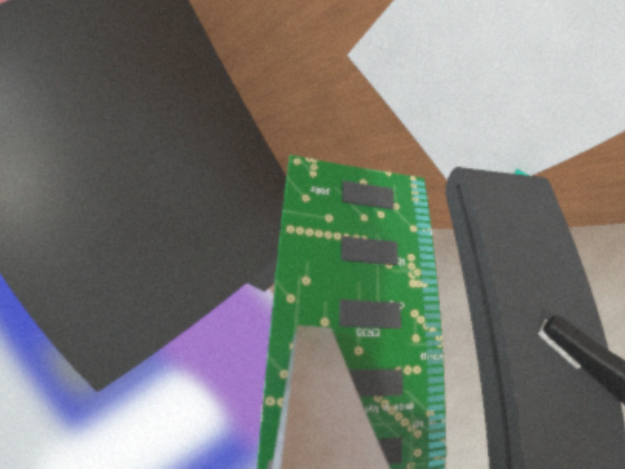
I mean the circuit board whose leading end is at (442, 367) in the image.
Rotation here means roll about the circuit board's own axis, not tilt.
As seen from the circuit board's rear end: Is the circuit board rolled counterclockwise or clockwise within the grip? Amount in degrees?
clockwise, 26°
